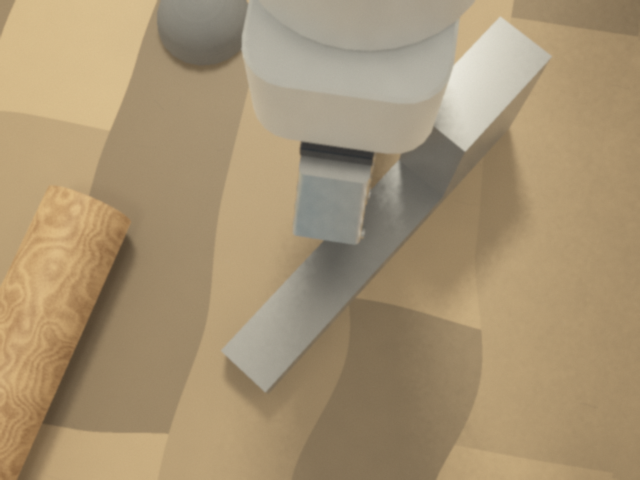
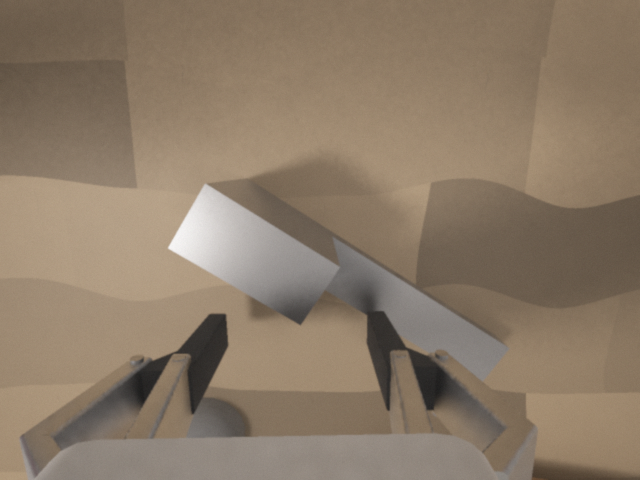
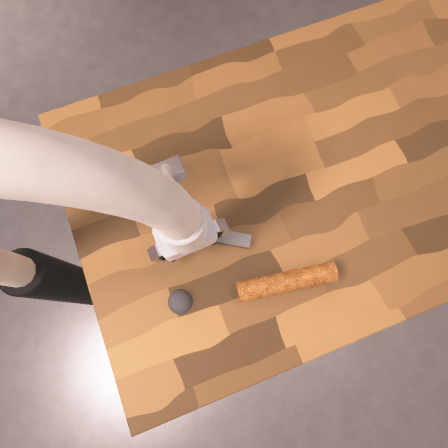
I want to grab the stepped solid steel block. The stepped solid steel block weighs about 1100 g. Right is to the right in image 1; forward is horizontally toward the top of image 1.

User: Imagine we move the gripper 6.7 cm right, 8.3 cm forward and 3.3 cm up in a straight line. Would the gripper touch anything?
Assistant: Yes
